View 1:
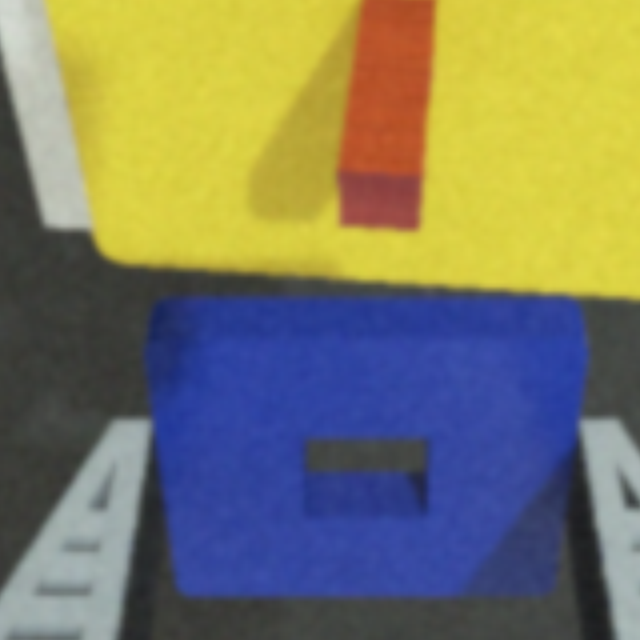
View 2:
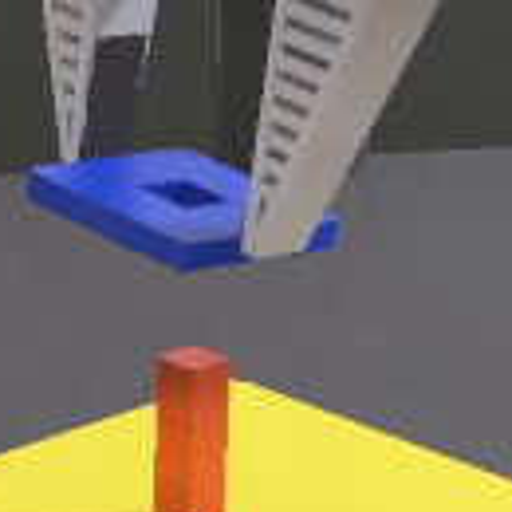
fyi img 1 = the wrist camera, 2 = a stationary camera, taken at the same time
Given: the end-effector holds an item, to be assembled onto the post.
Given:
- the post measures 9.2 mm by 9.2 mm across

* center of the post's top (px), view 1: (379, 201)
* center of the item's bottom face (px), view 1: (365, 434)
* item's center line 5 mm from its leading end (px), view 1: (365, 477)
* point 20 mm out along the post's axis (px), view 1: (362, 352)
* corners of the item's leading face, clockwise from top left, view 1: (149, 294), (582, 294), (548, 551), (183, 551)
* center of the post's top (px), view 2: (194, 357)
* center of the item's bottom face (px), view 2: (180, 223)
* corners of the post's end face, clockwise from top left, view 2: (157, 356), (193, 345), (231, 358), (194, 370)
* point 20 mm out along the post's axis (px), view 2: (198, 247)
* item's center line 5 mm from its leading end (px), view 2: (184, 194)
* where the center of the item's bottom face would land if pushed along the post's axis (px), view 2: (175, 366)
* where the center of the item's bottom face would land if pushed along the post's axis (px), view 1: (386, 235)
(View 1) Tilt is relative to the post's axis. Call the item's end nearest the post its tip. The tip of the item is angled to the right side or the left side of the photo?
It is angled to the left side.
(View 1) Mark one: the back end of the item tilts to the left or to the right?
right
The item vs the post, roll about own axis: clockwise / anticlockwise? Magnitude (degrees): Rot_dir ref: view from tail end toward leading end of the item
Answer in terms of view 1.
0°
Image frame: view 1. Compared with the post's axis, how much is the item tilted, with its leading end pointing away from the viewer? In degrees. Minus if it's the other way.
6
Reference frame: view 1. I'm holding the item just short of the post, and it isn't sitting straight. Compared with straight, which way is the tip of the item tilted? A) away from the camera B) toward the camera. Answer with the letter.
A
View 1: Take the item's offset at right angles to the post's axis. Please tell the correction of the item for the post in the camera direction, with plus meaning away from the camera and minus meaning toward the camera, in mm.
-5.4 mm
